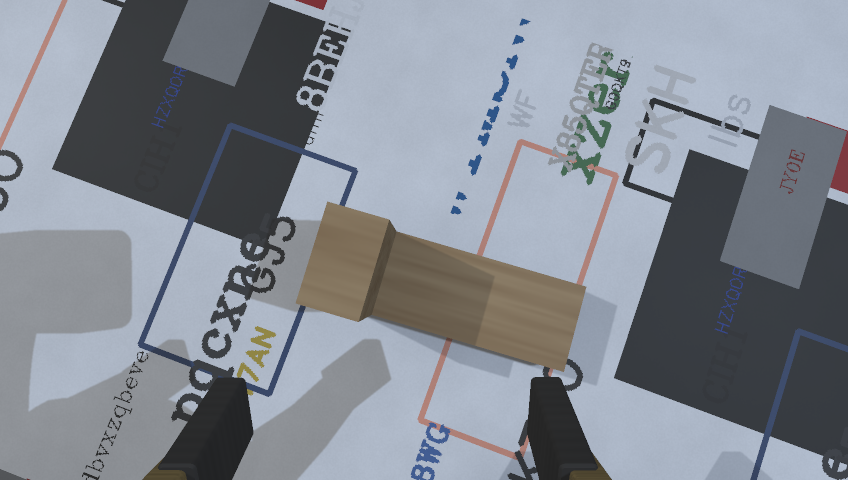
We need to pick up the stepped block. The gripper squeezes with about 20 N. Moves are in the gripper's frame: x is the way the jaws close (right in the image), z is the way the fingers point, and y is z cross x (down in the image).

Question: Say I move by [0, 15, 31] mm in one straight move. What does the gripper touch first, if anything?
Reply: Nothing

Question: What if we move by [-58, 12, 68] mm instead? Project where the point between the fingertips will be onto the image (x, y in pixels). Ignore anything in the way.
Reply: [251, 316]

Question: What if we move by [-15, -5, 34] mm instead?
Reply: [349, 320]

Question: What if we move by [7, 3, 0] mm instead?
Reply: [417, 414]
